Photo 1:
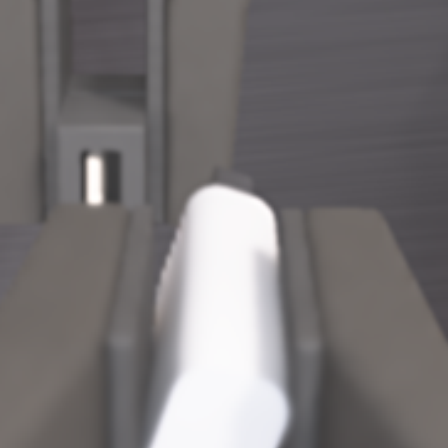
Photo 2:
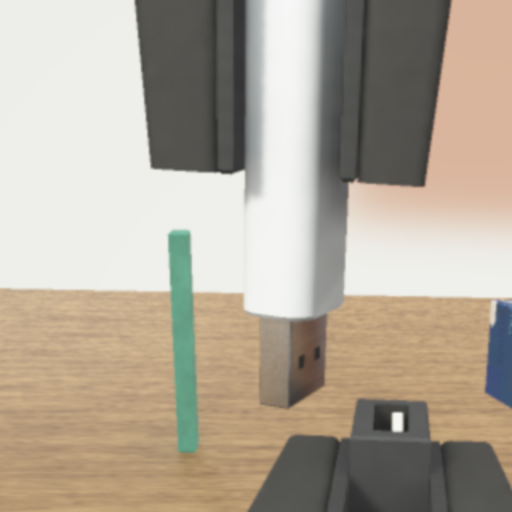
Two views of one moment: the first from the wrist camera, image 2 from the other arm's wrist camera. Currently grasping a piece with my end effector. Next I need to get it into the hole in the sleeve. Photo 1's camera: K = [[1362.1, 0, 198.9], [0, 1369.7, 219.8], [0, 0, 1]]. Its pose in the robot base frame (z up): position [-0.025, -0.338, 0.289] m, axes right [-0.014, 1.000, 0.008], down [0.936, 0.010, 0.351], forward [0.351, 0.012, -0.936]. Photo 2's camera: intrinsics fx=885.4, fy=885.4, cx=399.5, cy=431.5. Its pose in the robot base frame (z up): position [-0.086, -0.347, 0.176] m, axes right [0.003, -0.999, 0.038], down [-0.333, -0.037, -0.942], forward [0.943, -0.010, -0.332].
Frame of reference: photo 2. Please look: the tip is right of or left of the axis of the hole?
Left

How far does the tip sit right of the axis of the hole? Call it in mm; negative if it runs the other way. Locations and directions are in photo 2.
-13

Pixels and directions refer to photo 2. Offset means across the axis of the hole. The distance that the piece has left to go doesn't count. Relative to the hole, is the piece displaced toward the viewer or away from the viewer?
Away from the viewer

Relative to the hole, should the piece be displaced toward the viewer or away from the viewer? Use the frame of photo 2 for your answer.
Toward the viewer

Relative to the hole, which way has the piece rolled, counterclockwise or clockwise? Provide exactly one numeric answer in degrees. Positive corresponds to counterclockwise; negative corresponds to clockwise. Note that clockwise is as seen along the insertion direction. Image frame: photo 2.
-18

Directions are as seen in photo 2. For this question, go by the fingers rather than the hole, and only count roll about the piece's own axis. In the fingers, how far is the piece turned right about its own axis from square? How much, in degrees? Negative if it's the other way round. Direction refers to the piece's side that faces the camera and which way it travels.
-18

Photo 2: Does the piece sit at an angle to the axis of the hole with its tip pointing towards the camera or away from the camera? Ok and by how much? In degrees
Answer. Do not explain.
1 degree away

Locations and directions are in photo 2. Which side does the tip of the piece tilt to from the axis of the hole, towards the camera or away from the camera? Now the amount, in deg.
1 degree away

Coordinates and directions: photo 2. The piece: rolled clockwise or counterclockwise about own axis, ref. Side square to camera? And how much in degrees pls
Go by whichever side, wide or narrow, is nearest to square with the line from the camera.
24 degrees clockwise
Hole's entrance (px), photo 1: [101, 200]
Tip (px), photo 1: [216, 216]
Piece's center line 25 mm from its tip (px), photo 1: [215, 304]
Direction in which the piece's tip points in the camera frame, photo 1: [0.02, -0.35, 0.94]
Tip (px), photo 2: [293, 395]
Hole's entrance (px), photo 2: [391, 417]
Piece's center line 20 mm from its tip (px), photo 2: [296, 247]
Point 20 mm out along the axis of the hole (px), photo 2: [396, 269]
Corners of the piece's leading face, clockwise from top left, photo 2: [258, 404], [296, 382], [325, 386], [289, 410]
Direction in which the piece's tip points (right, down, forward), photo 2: [-0.06, 0.94, 0.33]
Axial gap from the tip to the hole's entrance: 2 mm
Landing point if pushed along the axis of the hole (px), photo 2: [293, 411]
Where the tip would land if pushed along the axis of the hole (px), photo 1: [216, 209]
